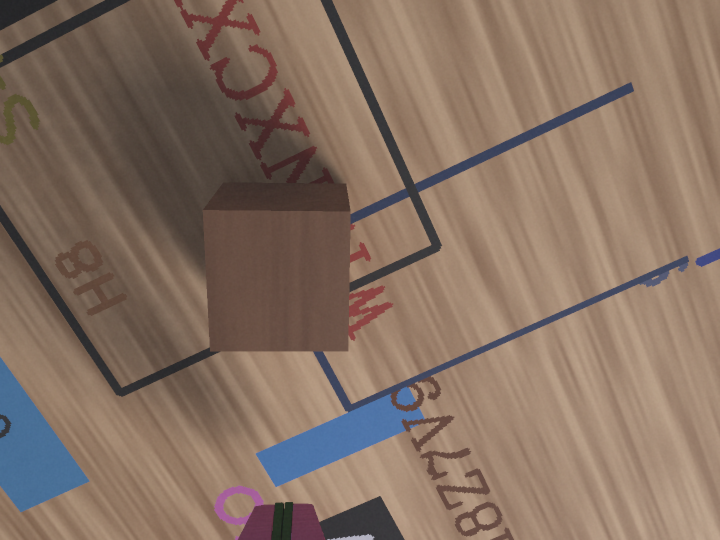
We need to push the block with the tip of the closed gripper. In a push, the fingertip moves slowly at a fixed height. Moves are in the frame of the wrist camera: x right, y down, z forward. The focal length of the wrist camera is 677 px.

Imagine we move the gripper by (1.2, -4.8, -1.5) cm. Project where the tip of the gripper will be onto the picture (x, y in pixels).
(339, 283)

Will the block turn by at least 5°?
Yes.

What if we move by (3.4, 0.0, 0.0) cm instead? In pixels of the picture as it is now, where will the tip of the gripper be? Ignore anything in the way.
(450, 515)

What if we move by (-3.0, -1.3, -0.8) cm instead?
(127, 462)
